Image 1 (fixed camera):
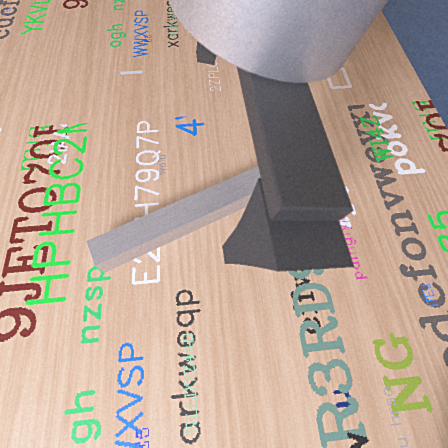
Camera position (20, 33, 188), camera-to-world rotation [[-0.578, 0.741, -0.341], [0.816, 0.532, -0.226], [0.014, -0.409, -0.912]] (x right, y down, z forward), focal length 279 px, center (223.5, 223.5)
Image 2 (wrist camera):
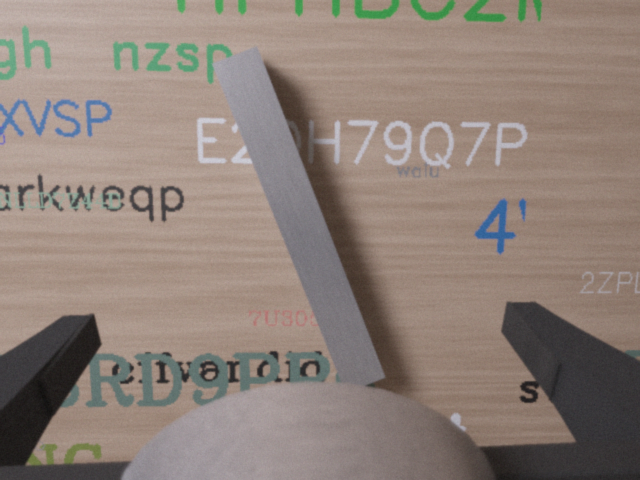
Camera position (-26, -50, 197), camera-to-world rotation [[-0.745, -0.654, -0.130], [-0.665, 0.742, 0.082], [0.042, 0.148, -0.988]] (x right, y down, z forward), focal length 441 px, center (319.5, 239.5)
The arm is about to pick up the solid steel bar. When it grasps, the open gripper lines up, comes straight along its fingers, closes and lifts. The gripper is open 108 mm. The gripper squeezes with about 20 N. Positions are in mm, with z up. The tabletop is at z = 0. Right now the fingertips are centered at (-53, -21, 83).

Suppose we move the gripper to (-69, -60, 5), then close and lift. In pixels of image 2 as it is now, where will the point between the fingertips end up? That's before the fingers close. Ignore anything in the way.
(389, 221)

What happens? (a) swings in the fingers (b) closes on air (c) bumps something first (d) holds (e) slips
d

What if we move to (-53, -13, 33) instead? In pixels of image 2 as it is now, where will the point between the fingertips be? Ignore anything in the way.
(289, 294)

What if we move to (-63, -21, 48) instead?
(326, 307)

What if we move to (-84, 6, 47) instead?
(318, 398)

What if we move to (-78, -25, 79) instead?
(380, 365)
